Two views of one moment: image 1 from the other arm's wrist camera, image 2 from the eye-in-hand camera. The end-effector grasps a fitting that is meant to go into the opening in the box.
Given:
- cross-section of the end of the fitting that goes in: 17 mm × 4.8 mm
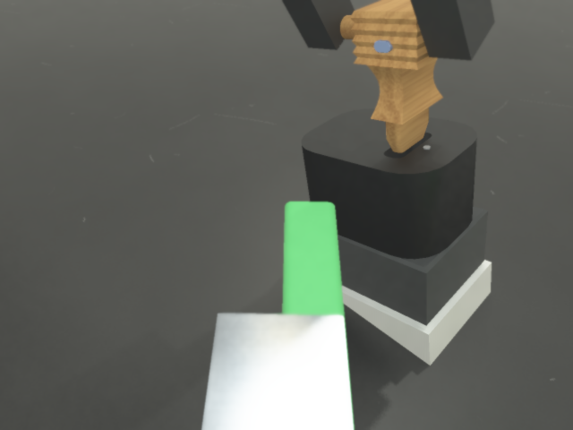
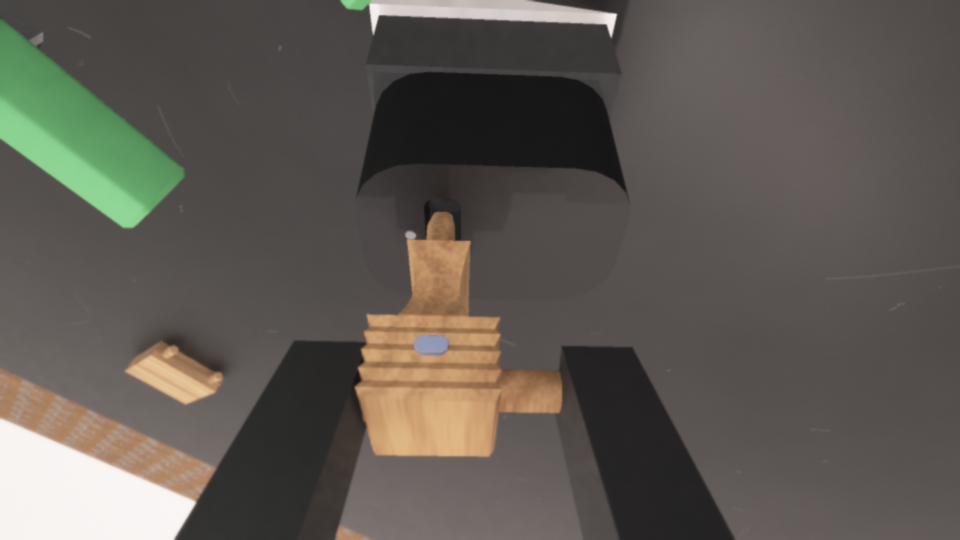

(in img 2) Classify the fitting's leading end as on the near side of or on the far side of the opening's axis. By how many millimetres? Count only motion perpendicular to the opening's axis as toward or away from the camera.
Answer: 0 mm
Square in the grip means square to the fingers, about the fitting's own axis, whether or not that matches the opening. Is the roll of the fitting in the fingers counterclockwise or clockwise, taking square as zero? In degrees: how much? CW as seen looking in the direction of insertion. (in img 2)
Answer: 0.0°
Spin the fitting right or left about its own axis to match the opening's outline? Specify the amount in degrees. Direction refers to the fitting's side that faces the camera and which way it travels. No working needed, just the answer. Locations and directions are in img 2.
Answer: 0.0°
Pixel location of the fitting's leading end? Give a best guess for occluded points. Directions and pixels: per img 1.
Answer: [408, 143]
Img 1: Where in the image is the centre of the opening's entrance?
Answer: [408, 144]
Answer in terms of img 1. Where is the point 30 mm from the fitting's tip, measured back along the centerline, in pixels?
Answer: [405, 40]
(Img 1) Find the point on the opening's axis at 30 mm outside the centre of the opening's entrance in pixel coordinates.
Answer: [405, 40]
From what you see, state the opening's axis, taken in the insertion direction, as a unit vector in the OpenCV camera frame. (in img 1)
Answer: [0.15, 0.84, 0.53]
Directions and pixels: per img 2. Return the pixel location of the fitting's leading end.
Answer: [443, 235]
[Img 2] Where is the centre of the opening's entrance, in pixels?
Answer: [443, 234]
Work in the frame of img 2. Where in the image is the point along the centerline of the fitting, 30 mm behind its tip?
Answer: [434, 373]
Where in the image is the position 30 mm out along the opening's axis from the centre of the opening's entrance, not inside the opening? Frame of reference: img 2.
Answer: [434, 373]
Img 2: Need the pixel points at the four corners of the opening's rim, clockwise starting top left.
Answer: [423, 197], [461, 198], [460, 267], [427, 266]
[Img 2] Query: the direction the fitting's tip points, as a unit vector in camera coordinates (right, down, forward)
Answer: [0.00, -0.77, 0.64]
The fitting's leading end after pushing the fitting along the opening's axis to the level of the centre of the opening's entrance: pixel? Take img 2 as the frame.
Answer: [443, 234]
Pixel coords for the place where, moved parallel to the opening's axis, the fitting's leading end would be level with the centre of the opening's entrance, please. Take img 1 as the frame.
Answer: [408, 144]
